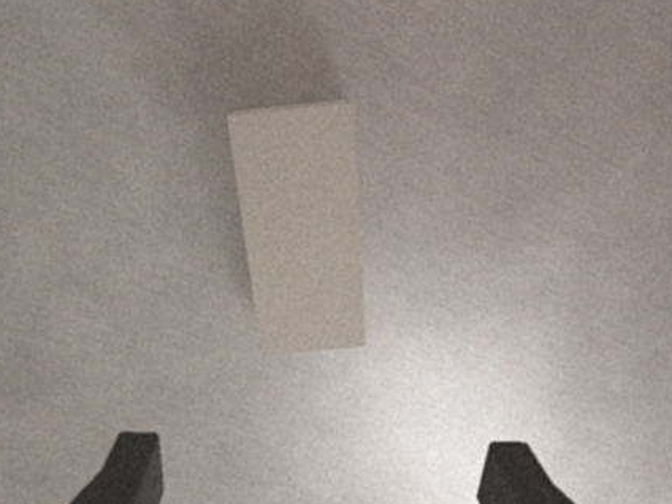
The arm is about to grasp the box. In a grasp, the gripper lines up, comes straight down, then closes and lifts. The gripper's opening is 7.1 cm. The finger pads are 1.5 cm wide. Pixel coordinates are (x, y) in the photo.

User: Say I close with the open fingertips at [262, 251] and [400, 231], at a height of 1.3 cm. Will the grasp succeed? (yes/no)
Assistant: no
